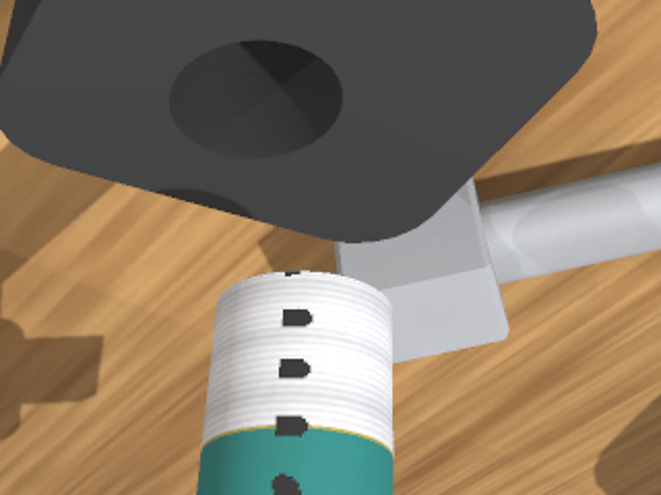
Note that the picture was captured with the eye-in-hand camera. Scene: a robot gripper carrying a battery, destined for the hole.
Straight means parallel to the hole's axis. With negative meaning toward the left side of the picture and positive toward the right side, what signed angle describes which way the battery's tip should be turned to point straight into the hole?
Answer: -6°
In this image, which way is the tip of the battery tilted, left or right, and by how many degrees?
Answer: Right, 6 degrees
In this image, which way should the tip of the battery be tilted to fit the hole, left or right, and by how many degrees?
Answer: Left, 6 degrees
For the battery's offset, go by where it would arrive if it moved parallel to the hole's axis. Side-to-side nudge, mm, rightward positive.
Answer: -4.1 mm
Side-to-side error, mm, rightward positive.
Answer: 4.1 mm
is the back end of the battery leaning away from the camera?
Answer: yes
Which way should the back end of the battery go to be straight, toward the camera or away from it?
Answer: Toward the camera, by 8°.
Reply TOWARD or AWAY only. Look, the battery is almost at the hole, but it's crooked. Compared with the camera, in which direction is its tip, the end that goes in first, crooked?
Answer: TOWARD
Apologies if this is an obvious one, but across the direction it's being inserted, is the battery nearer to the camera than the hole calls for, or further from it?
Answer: further
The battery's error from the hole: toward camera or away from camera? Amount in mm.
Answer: Away from camera, 8.7 mm.
